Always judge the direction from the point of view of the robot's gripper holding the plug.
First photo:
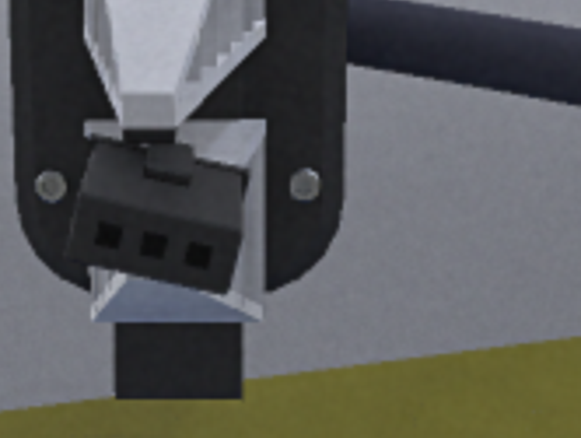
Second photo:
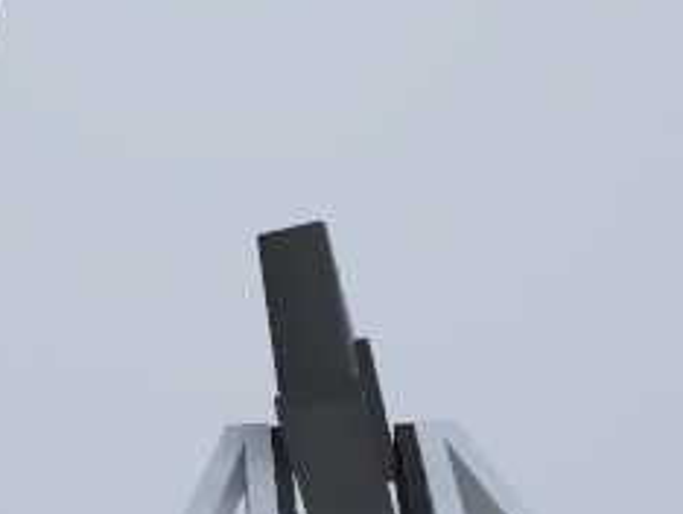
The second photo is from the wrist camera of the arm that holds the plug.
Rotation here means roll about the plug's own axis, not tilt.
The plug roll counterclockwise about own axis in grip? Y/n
yes

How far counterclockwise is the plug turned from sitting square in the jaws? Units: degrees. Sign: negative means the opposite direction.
+13

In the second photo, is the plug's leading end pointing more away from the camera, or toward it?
away
